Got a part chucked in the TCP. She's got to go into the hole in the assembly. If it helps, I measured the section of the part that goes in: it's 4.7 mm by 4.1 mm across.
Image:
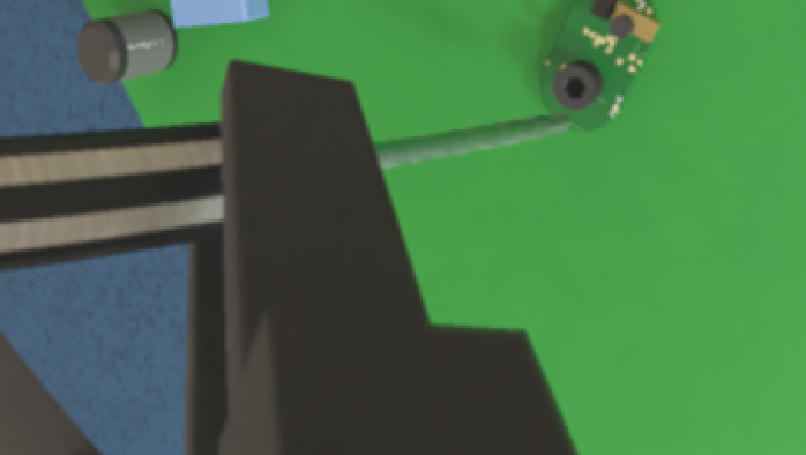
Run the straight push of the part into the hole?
Not yet. Swing the part's back end 11 degrees right and 7 degrees down in the image, pivoting on its leading end. Turn it 4 degrees clockwise, as seen from its back end. Shift the part 1.0 mm left and 6.0 mm up in the image. Then push it straight in.
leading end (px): x=563, y=122
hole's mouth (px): x=574, y=88
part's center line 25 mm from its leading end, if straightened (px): x=521, y=153
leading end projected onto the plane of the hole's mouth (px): x=575, y=113
